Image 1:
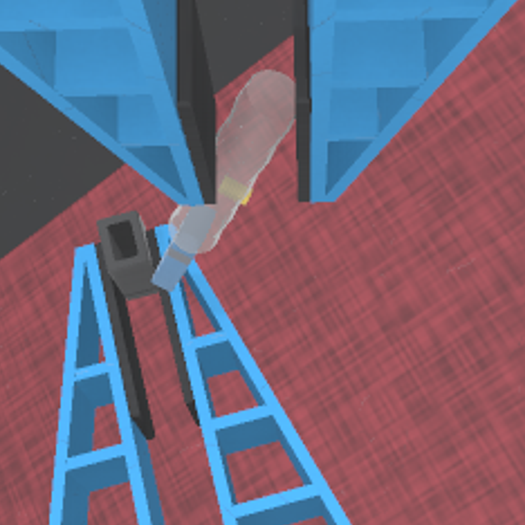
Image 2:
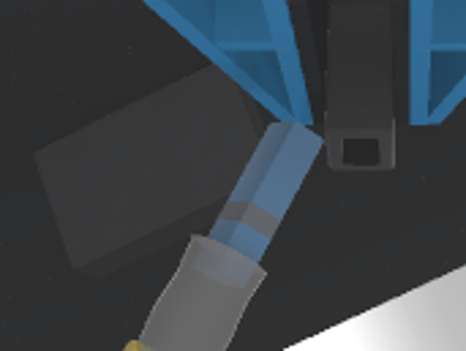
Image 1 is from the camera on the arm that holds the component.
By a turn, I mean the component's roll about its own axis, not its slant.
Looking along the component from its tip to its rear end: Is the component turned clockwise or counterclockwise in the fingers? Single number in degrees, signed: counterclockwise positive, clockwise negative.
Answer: 19
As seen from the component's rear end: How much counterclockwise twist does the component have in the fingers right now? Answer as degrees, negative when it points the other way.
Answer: -19
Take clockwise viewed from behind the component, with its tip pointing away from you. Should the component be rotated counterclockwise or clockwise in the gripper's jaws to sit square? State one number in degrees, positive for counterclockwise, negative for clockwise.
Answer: 19
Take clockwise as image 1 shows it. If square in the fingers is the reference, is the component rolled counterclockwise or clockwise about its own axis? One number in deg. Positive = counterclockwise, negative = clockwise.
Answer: -19
